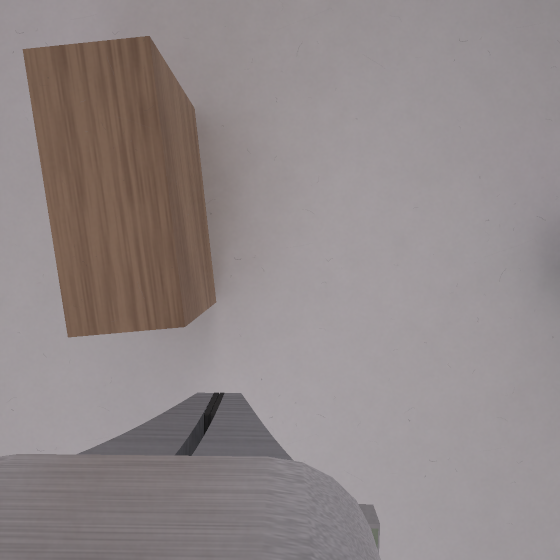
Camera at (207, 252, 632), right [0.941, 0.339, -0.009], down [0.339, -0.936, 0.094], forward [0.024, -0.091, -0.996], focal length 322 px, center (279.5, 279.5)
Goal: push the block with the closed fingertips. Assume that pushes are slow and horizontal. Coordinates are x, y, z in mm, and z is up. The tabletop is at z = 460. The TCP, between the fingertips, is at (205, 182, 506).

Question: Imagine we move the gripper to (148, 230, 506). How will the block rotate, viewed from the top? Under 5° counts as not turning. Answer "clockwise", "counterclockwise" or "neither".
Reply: clockwise

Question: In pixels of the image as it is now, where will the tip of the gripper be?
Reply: (120, 253)

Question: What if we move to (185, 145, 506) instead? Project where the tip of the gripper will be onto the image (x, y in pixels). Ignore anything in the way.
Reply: (145, 475)

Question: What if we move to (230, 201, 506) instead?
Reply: (294, 389)

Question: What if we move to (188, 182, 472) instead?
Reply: (202, 367)

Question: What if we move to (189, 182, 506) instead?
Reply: (183, 399)
